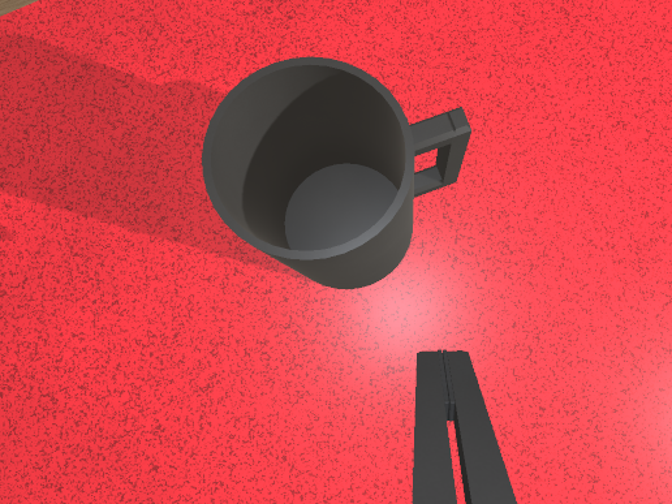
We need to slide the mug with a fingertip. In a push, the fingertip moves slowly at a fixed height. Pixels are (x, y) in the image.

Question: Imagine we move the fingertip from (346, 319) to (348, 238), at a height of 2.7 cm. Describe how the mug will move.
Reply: It slides along with almost no turn.
